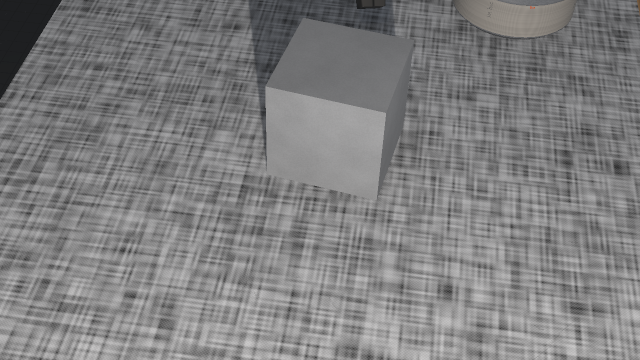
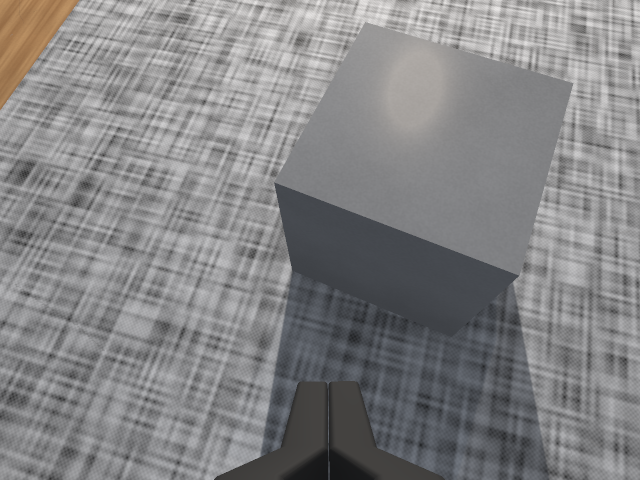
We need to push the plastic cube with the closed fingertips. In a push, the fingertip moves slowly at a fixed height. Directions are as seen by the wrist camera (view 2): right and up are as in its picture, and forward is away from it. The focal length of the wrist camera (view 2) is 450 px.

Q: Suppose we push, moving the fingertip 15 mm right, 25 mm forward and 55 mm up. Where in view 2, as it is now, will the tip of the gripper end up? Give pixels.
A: (379, 199)

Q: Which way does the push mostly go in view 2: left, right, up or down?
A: up

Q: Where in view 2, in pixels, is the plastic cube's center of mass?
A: (411, 191)

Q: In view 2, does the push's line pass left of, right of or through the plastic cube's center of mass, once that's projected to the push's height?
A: Left of it

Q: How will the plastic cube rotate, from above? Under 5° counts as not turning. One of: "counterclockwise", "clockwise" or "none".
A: clockwise
